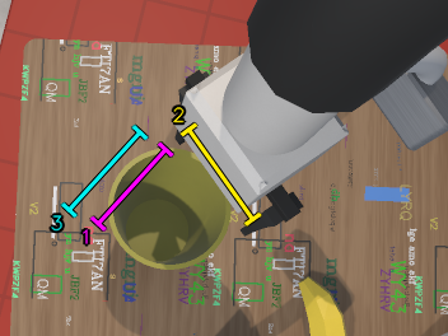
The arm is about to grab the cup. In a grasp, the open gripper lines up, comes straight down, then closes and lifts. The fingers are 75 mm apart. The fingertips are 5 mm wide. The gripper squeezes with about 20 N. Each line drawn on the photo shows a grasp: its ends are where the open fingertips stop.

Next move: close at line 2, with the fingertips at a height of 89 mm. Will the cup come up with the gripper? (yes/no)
no
